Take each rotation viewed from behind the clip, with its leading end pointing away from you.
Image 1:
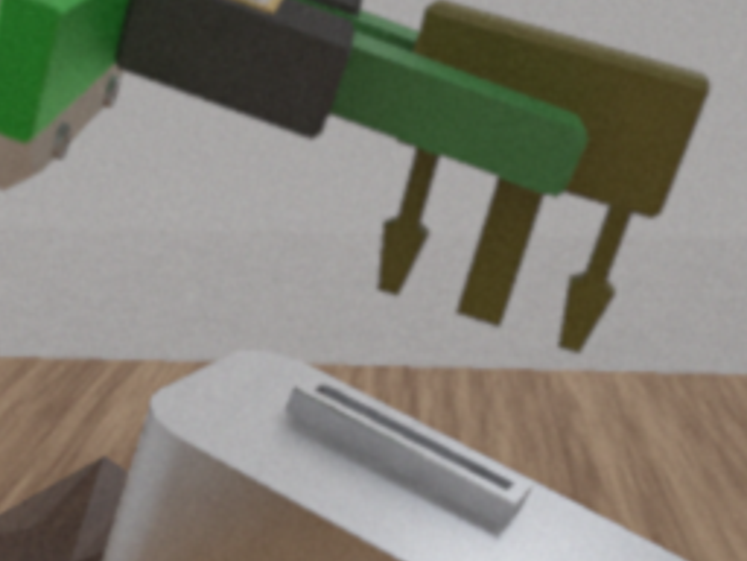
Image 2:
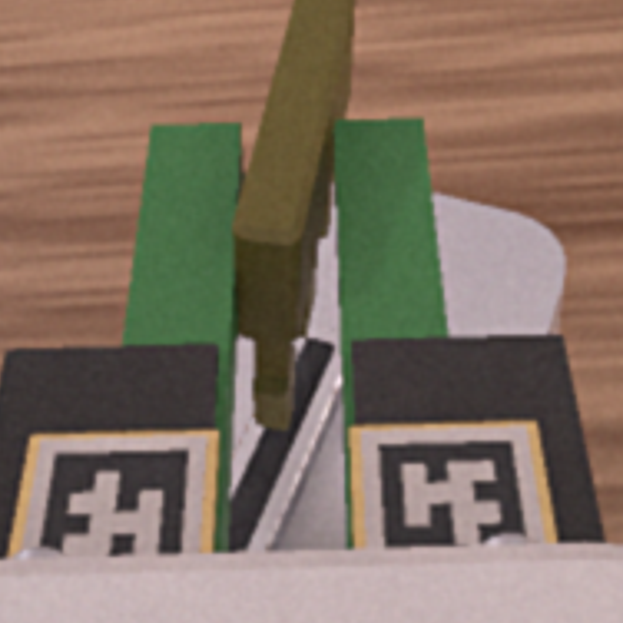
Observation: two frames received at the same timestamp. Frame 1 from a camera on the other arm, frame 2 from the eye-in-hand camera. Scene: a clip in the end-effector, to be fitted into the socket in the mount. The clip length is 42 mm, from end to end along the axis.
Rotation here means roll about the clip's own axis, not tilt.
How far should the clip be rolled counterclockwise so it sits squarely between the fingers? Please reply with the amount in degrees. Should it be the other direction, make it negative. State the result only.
11
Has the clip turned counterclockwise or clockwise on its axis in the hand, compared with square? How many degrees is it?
Clockwise, 11°
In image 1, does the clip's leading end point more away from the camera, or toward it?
Away
